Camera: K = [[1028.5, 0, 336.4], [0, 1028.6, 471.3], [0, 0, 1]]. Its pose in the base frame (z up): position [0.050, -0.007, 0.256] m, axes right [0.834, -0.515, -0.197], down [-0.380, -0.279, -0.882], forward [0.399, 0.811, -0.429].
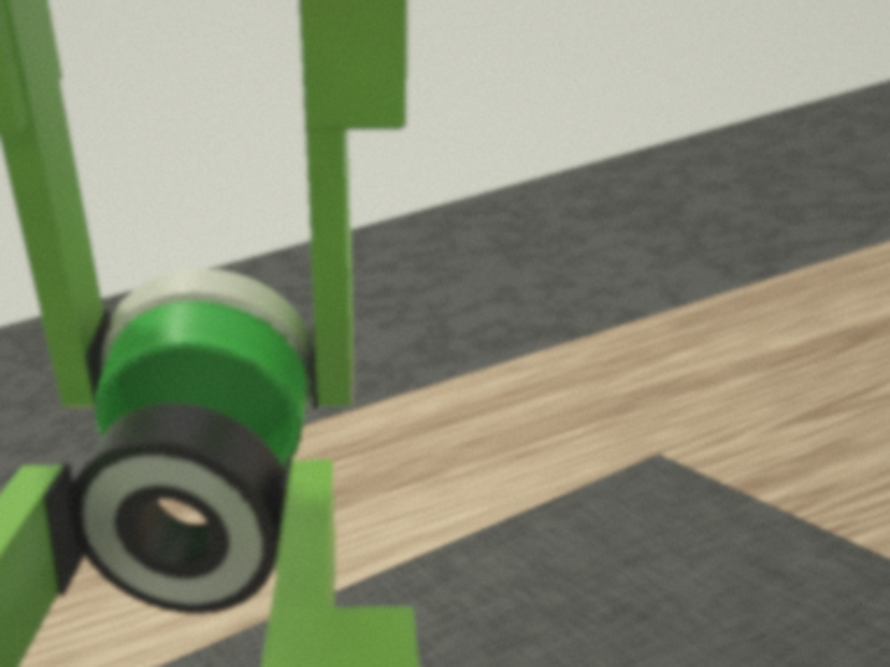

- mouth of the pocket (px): [198, 425]
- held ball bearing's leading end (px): [192, 492]
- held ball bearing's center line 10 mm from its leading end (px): [176, 524]
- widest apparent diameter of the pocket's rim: 188 px
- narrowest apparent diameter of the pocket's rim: 134 px
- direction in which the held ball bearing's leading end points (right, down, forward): [0.17, -0.56, 0.81]
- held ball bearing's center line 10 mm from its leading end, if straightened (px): [184, 532]
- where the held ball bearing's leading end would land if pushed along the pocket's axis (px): [208, 402]

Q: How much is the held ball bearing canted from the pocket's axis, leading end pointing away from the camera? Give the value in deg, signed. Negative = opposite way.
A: 8.7

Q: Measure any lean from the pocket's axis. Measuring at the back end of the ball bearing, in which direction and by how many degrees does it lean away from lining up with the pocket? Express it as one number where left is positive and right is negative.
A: +10.1°

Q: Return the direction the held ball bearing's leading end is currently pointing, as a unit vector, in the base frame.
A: [0.68, 0.73, 0.11]

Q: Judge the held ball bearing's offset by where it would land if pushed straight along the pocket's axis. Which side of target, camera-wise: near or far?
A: Near.

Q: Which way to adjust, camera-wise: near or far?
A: Far.

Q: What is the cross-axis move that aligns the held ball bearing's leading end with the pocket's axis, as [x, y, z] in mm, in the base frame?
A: [-2.0, 3.8, -5.4]

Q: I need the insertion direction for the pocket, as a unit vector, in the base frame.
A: [0.58, 0.75, 0.32]

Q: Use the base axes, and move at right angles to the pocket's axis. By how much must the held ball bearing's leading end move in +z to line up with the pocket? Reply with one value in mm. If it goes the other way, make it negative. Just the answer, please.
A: -5.4
